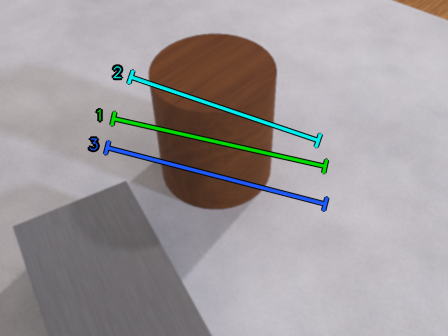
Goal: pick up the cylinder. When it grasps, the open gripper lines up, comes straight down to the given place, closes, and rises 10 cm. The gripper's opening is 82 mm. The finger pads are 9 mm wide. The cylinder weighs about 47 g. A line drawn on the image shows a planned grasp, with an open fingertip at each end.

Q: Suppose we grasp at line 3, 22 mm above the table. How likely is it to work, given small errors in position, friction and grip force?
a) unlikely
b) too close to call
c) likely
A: a
